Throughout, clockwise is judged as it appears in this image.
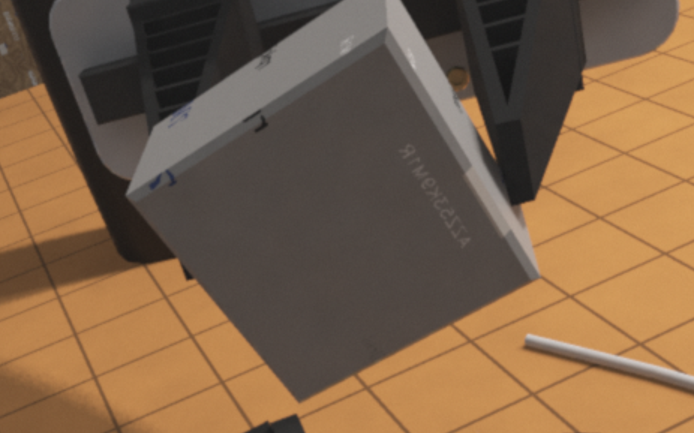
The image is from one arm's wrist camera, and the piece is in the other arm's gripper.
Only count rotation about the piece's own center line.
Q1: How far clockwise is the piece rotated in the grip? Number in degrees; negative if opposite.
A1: -18
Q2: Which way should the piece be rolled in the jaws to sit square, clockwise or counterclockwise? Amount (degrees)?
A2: clockwise, 18°
